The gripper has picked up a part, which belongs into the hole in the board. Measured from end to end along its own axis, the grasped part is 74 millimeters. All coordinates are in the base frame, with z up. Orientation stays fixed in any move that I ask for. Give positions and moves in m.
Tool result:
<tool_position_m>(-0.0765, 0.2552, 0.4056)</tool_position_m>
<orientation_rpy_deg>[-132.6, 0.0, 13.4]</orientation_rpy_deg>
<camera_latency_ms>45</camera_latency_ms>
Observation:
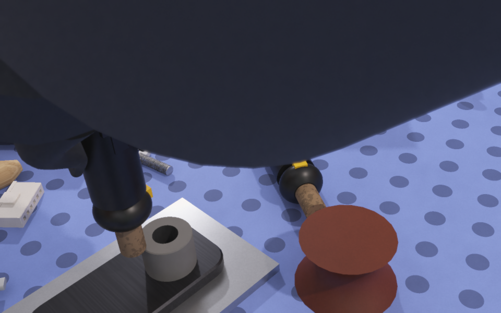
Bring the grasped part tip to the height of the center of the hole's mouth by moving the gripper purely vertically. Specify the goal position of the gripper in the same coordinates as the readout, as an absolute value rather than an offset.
(-0.0765, 0.2552, 0.4054)
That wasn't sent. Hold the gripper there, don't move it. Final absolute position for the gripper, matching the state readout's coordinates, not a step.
(-0.0765, 0.2552, 0.4056)
